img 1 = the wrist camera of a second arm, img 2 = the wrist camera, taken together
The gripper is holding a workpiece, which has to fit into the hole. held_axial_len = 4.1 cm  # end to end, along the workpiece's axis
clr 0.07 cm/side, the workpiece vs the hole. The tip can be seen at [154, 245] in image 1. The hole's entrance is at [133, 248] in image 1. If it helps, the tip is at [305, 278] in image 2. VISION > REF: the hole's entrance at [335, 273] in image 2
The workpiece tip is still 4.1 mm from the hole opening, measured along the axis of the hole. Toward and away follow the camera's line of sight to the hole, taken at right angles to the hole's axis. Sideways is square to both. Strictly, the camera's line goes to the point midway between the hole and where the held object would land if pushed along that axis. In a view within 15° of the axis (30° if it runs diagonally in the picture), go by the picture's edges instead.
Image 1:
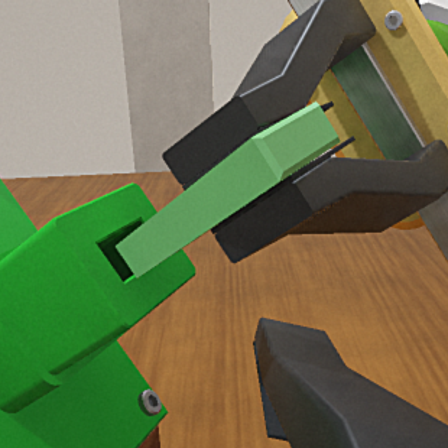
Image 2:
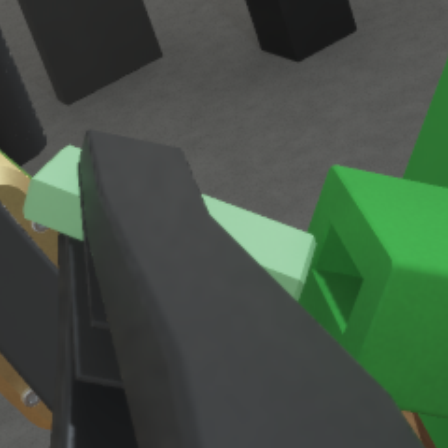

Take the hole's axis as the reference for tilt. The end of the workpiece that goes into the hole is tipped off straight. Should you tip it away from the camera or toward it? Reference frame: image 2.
away
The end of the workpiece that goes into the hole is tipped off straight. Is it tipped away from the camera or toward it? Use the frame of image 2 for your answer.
toward
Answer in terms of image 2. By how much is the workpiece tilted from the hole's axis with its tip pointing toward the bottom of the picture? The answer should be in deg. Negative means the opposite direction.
10
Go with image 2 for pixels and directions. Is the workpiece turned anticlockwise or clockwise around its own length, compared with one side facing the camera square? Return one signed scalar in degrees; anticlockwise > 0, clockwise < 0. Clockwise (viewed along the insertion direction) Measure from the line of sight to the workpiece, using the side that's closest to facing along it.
-27
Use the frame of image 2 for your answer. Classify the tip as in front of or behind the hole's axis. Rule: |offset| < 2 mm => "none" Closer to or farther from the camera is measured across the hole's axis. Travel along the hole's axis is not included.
none
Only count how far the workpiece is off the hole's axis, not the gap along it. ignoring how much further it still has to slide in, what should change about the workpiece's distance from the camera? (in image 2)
make it closer
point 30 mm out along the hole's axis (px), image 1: [259, 158]
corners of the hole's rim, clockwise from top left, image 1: [97, 243], [141, 218], [165, 253], [124, 281]
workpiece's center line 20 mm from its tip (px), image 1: [214, 200]
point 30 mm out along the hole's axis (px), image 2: [134, 234]
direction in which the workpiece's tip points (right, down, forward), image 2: [0.92, 0.32, -0.24]
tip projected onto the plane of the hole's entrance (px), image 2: [332, 283]
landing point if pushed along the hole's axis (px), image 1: [138, 256]
